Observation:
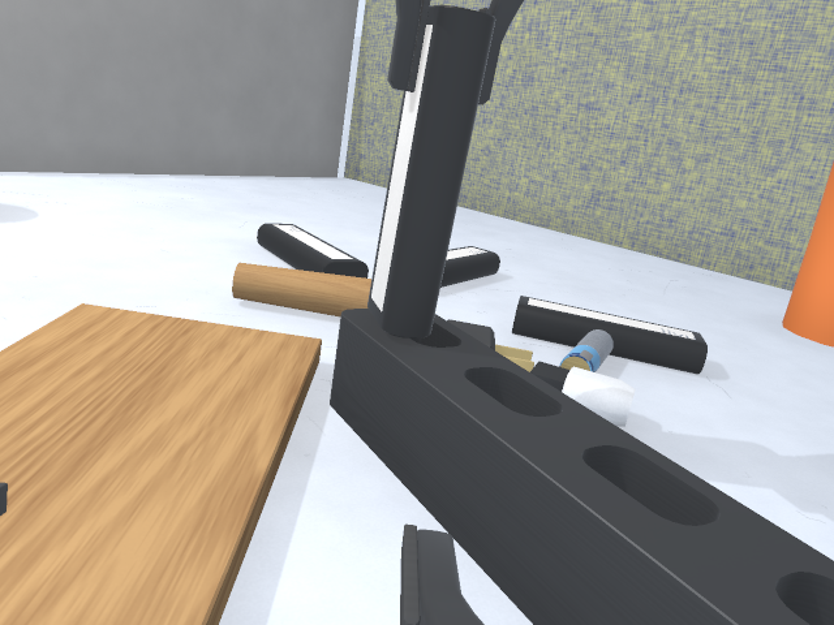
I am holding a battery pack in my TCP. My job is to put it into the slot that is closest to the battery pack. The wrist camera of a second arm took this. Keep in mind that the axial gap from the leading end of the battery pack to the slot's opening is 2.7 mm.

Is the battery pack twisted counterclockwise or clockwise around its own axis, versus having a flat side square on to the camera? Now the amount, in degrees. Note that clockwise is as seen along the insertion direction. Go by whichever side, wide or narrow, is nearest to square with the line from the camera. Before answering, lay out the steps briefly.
Across its tip, its midline runs from (375, 318) to (419, 321)
Square to the camera, that would run from (374, 315) to (421, 324)
So it's rolled about 20° counterclockwise
Answer: 20° counterclockwise
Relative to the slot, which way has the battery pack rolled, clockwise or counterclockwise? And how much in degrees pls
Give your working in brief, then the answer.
Across its tip, its midline runs from (375, 318) to (419, 321)
Matched to the slot, that would run from (377, 321) to (417, 319)
So it's rolled about 13° clockwise
Answer: 13° clockwise
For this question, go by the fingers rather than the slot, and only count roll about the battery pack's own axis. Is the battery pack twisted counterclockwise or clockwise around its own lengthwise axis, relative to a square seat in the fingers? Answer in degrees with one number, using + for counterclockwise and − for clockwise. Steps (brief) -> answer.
Across its tip, its midline runs from (375, 318) to (419, 321)
Square in the fingers, that would run from (375, 319) to (419, 321)
So it's rolled about 2° clockwise
Answer: -2
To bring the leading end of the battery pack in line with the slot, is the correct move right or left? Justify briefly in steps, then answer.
Tip at (397, 320), slot at (422, 329)
Gap along the axis ≈ 2.7 mm
Pushed straight in, it lands at (396, 328)
Its miss has a component of 25.5 px left
Scale that way ≈ 3.01 px/mm
Offset = 25.5 / 3.01 = 8.5 mm
Answer: Right
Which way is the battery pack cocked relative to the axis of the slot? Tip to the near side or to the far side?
Far side
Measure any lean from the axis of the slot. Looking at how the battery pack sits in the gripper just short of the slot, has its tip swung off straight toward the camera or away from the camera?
Its tip has swung 2° away from the camera.
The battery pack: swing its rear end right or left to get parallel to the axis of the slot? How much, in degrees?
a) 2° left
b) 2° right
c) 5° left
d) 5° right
a
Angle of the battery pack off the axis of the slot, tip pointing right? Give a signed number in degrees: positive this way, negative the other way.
-2
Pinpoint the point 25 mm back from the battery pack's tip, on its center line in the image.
(411, 247)
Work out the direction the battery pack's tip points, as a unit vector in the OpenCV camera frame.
[-0.18, 0.93, 0.33]
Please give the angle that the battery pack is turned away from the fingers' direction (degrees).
0
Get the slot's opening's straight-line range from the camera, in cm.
22.1 cm
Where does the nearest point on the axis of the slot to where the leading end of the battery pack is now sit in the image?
(423, 322)
